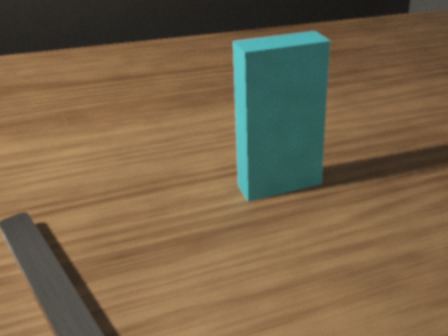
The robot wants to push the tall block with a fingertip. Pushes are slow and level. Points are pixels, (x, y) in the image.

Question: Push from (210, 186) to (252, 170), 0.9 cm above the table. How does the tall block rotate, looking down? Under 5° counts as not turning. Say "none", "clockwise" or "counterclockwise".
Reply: clockwise
